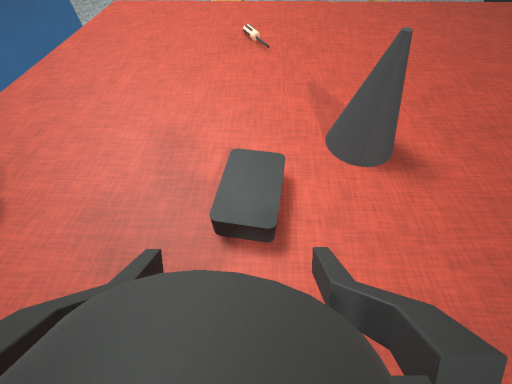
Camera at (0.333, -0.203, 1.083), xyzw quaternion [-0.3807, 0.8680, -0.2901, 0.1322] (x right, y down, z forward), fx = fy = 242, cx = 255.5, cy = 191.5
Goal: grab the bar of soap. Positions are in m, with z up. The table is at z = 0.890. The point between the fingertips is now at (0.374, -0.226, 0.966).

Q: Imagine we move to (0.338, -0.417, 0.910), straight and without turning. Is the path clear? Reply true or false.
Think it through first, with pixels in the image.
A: Path of the gripper's tip: (237, 260) to (421, 176)
Height above the table: 0.076 m to 0.020 m
Nothing is in the way.
Answer: true

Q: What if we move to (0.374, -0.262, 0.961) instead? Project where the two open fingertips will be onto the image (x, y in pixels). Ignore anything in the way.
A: (220, 223) and (350, 222)

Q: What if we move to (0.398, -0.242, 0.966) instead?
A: (165, 213) and (296, 211)

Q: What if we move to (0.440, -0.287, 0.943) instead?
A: (198, 163) and (291, 162)

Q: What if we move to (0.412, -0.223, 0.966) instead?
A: (123, 217) and (256, 215)

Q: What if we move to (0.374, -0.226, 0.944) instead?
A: (174, 275) and (305, 274)

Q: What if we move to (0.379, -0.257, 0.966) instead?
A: (206, 218) and (339, 216)

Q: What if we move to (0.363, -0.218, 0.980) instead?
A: (146, 280) and (323, 278)

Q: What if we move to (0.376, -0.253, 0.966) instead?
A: (203, 225) and (339, 224)
